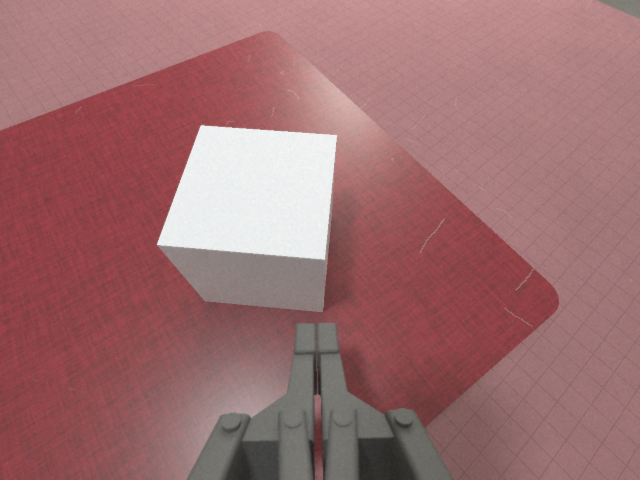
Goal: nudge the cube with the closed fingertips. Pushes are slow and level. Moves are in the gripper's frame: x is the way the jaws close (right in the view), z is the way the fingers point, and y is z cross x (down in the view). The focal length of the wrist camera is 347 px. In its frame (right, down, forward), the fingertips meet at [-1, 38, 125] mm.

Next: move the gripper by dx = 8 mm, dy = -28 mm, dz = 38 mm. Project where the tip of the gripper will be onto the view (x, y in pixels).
[333, 232]

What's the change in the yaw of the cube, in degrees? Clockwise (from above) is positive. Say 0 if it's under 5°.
-22

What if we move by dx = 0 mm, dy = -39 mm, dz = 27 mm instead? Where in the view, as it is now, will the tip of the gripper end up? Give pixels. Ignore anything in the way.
[314, 215]

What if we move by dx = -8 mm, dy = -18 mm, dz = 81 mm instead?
[299, 218]

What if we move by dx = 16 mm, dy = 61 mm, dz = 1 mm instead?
[354, 450]
